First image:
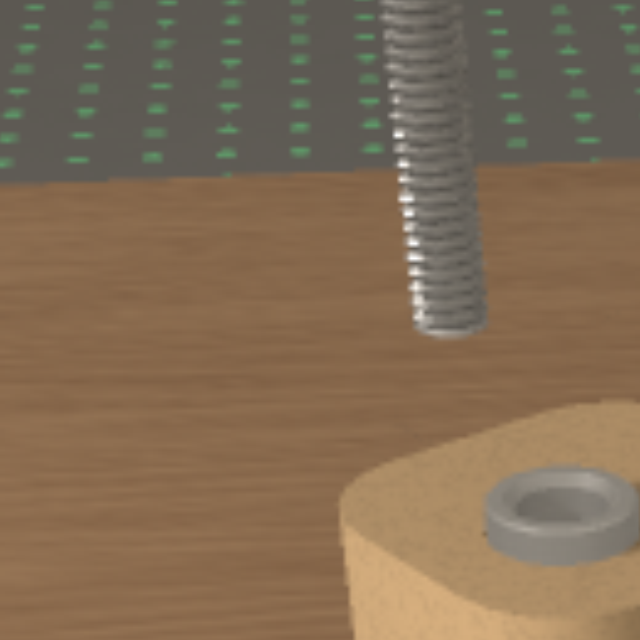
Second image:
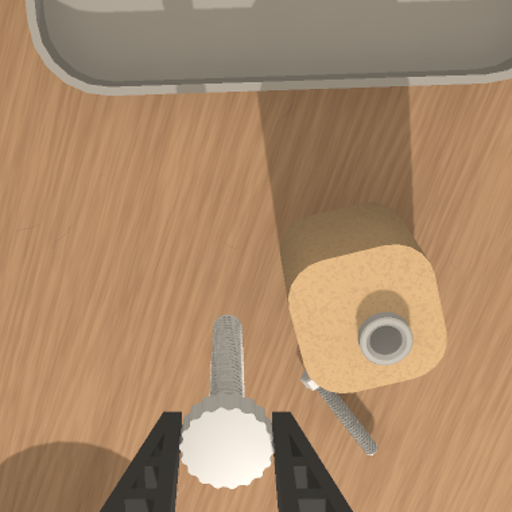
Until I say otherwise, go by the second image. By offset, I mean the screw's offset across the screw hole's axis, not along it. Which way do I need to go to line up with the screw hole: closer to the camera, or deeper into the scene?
Deeper into the scene.
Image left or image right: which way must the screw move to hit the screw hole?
Image right
